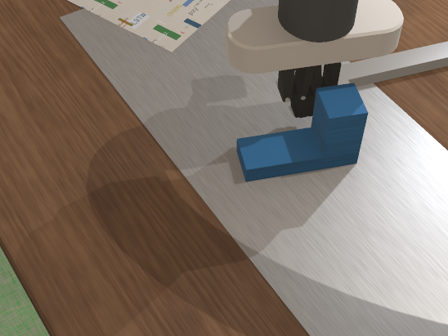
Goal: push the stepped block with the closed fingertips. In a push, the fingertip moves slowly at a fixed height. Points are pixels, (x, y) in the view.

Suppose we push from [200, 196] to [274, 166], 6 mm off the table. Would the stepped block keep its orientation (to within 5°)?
Yes
